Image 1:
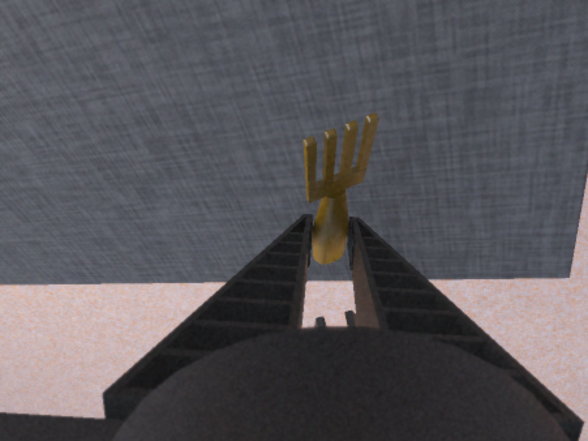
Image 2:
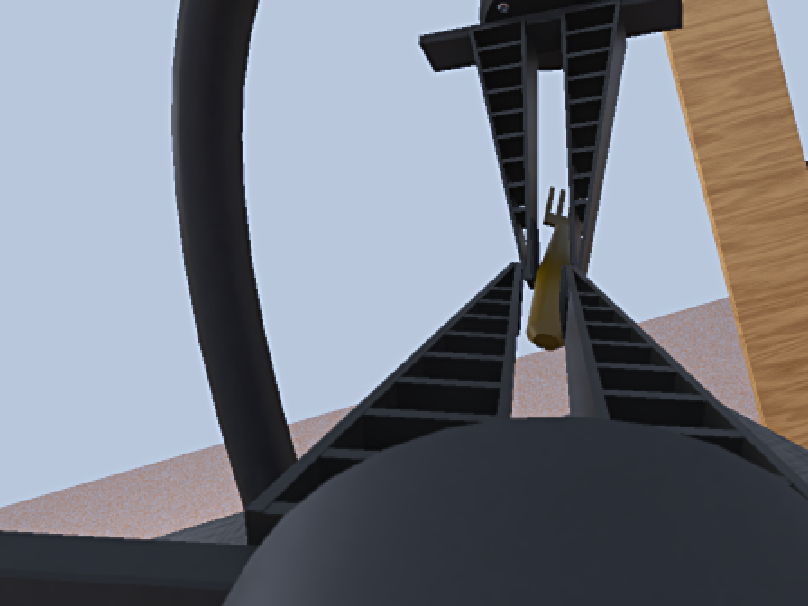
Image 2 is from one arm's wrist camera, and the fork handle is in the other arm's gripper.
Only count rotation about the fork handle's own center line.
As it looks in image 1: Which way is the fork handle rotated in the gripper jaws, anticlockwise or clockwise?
Anticlockwise
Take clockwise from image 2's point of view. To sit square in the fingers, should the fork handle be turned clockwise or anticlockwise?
Anticlockwise
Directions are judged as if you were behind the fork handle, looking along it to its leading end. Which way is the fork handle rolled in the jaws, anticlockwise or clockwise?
Anticlockwise
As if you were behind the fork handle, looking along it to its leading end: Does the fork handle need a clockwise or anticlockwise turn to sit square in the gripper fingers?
Clockwise
